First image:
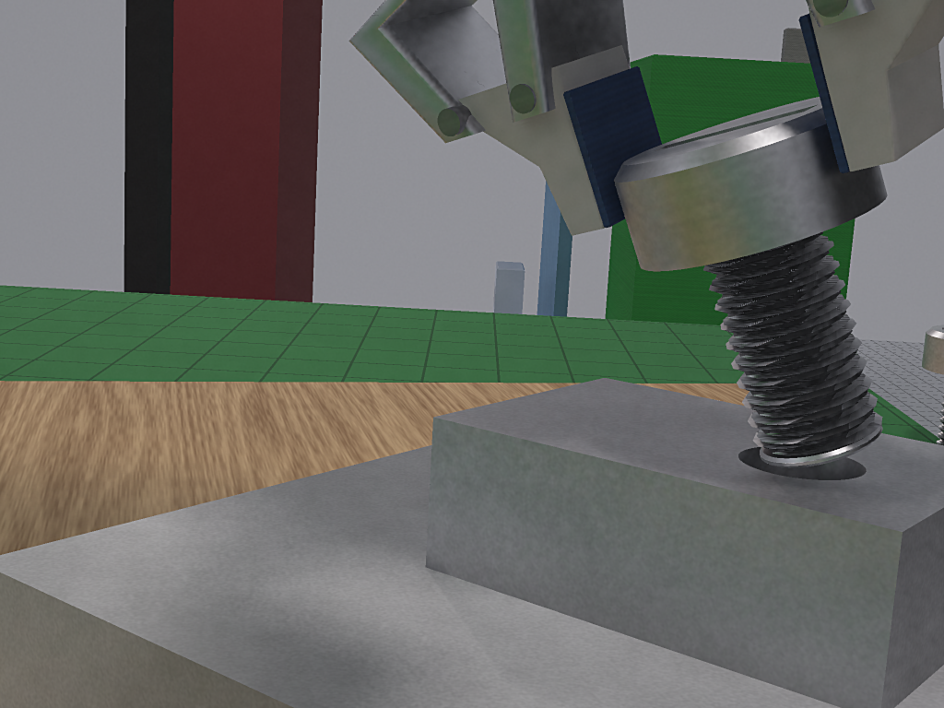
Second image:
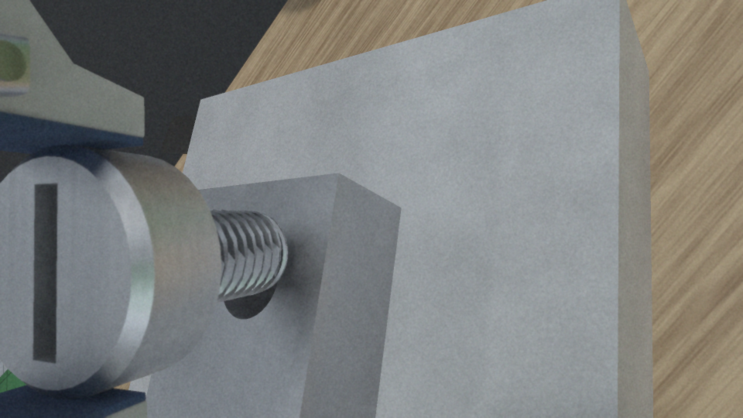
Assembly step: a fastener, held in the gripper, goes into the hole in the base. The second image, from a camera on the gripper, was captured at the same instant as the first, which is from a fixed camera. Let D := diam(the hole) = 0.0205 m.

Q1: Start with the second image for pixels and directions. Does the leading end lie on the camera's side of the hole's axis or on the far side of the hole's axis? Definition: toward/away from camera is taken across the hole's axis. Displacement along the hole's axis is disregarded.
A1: camera's side
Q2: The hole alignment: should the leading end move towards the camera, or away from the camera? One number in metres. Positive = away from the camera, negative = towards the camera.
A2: +0.0050
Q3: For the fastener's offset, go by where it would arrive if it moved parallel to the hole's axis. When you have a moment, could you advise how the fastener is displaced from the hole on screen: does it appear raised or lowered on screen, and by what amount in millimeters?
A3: Raised, 6.4 mm
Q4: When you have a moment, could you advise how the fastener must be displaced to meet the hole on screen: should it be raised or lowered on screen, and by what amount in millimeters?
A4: Lowered, 6.4 mm
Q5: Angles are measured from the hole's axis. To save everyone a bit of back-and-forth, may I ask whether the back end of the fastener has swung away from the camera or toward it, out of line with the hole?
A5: Toward
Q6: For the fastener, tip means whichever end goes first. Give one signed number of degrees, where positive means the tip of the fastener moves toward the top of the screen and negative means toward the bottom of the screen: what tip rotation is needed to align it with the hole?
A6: -14
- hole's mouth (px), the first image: [801, 462]
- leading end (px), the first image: [821, 444]
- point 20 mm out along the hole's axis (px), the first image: [814, 342]
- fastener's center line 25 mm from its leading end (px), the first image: [778, 294]
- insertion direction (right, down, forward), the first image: [-0.06, 0.98, 0.18]
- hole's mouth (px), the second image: [249, 277]
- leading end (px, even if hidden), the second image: [254, 251]
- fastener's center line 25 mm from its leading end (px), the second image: [177, 259]
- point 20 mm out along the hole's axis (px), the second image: [181, 260]
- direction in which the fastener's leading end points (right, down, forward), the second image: [0.38, 0.02, 0.92]
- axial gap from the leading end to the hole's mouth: 0.0052 m
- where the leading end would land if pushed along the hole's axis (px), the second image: [270, 256]
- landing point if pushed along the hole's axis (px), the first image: [818, 476]
